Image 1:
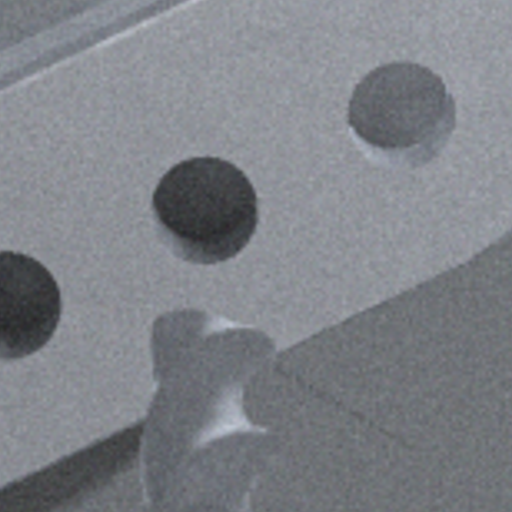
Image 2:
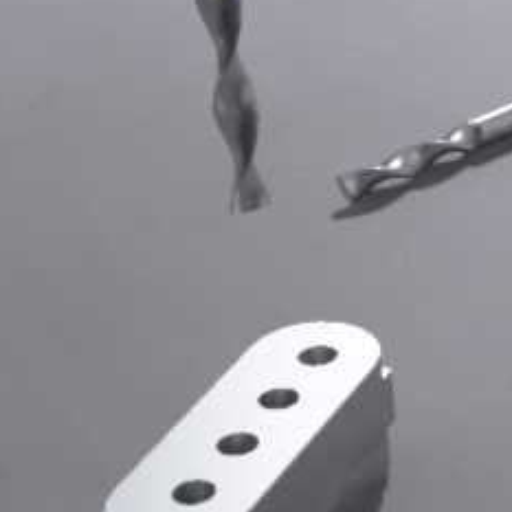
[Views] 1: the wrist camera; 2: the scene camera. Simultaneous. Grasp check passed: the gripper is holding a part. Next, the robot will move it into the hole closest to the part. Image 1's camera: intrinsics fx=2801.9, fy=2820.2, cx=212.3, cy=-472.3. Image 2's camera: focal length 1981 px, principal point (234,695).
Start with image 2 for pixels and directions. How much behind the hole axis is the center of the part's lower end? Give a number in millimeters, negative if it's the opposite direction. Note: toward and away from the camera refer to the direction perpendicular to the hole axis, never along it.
+1.3
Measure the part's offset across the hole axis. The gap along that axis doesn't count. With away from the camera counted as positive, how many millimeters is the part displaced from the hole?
1.3 mm
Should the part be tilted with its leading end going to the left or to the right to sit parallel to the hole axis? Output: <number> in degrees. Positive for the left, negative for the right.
+1.3
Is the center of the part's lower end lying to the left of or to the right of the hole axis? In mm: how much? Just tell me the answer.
Left, 0.8 mm
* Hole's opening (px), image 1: (204,210)
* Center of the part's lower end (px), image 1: (212,343)
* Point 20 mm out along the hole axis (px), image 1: (207,275)
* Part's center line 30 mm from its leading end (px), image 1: (212,488)
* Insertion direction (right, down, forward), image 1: [-0.02, 0.00, 1.00]
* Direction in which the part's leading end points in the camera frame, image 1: [0.00, 0.01, 1.00]
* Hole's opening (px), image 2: (278,398)
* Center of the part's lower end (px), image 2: (250,207)
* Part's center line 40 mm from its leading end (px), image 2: (219,5)
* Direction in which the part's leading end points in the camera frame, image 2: [0.15, 0.77, 0.62]
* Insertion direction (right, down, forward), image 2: [0.12, 0.77, 0.63]
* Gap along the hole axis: 42.8 mm
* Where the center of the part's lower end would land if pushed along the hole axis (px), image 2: (274,396)
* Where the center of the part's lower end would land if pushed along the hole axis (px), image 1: (204,192)
